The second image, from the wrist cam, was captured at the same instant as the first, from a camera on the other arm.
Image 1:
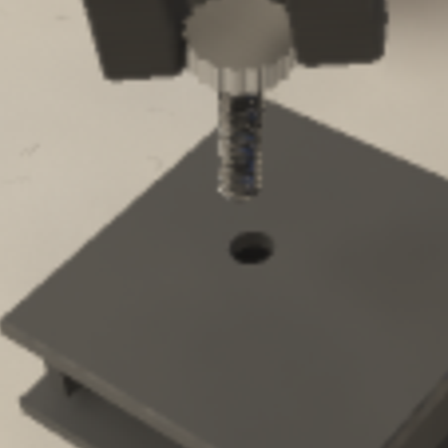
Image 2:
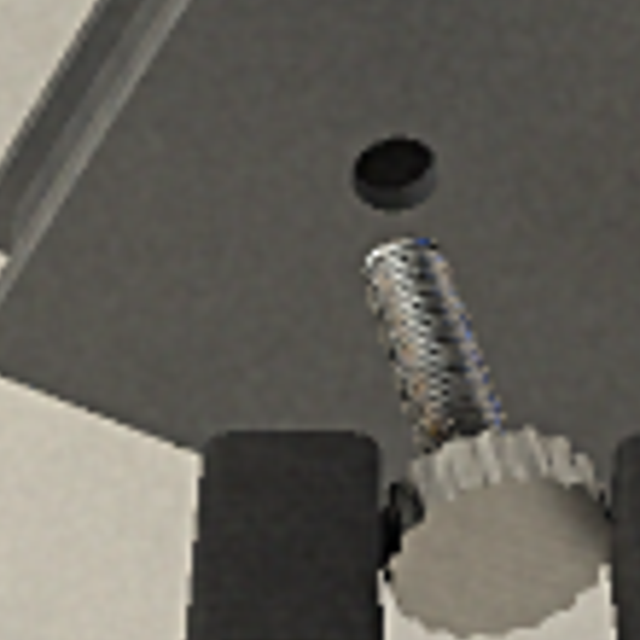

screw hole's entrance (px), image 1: (251, 247)
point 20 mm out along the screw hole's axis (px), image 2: (435, 377)
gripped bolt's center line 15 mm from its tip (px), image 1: (240, 90)
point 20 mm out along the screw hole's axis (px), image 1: (236, 117)
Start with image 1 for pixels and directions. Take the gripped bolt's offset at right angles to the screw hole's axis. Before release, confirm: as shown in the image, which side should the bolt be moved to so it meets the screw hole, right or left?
Right
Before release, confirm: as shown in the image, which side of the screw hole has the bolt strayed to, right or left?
Left
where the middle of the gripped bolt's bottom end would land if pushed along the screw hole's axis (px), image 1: (246, 247)
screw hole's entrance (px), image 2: (396, 174)
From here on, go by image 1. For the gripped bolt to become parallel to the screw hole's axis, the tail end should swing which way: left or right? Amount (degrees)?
5° left
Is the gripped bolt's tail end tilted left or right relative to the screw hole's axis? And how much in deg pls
5° right
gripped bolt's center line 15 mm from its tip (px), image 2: (464, 445)
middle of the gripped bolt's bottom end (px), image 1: (239, 186)
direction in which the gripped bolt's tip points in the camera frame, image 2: [-0.20, -0.70, 0.68]
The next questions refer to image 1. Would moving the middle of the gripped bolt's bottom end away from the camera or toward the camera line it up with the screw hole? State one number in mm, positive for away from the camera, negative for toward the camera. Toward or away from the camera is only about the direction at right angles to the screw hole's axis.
-0.2
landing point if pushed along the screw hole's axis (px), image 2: (385, 175)
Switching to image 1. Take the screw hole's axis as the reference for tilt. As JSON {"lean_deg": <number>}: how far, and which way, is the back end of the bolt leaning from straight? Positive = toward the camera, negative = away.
{"lean_deg": 5}
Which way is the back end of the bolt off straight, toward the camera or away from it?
Toward the camera, by 5°.
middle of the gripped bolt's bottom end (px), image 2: (403, 268)
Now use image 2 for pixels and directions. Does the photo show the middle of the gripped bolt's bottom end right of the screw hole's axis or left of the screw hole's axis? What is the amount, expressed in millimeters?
0.6 mm left
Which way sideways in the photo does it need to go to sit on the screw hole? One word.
right
